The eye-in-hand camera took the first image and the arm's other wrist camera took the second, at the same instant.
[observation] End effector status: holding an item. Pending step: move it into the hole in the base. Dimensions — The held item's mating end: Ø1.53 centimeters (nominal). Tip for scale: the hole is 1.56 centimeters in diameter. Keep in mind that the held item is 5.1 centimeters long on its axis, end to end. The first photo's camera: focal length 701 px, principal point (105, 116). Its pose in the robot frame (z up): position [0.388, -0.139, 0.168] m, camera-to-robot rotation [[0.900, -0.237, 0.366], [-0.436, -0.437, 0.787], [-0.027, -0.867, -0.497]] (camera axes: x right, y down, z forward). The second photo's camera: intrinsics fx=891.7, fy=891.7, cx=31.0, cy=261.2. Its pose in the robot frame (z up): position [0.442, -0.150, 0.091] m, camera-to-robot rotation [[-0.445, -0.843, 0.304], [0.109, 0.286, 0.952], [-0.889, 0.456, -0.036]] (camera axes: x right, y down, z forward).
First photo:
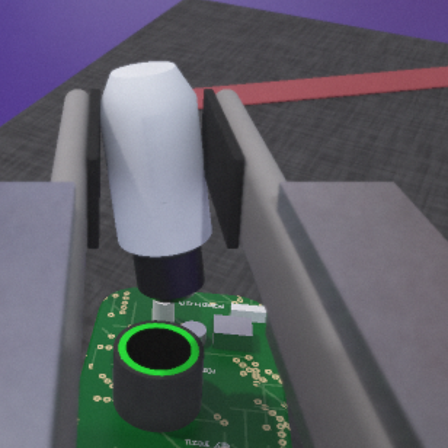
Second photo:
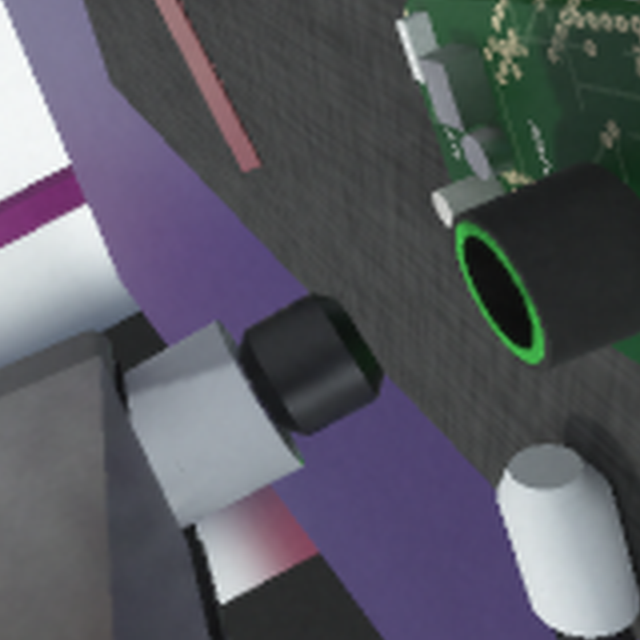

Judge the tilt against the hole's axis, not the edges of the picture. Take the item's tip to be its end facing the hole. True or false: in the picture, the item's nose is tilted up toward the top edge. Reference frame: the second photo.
True

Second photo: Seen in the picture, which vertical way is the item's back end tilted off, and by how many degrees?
Down, 6.1°

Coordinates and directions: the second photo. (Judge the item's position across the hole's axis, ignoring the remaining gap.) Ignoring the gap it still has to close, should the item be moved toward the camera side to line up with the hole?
No

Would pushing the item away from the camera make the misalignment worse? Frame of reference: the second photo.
No

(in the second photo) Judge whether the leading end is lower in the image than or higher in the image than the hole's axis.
Higher

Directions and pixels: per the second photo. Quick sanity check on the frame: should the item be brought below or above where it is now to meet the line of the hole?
Below

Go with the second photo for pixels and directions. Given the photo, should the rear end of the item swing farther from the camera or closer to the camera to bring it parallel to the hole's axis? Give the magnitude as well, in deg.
Closer, 7.1°

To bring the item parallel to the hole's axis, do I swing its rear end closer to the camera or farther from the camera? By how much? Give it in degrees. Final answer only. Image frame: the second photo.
Closer, 7.1°
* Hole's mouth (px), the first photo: (158, 348)
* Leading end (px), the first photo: (172, 290)
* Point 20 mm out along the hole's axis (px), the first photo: (160, 275)
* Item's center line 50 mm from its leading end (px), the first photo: (143, 75)
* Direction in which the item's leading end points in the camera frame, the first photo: [0.14, 0.95, 0.26]
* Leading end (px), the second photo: (360, 336)
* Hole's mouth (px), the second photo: (497, 292)
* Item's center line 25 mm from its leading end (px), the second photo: (184, 432)
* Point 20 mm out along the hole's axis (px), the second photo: (343, 355)
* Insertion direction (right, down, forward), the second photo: [0.90, -0.41, -0.13]
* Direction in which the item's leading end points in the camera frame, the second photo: [0.83, -0.52, -0.23]
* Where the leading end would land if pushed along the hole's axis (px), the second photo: (499, 278)
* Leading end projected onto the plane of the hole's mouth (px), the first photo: (169, 354)

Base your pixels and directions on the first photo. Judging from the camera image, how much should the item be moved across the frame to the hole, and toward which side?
3 mm toward the left

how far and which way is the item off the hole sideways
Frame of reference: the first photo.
3 mm right
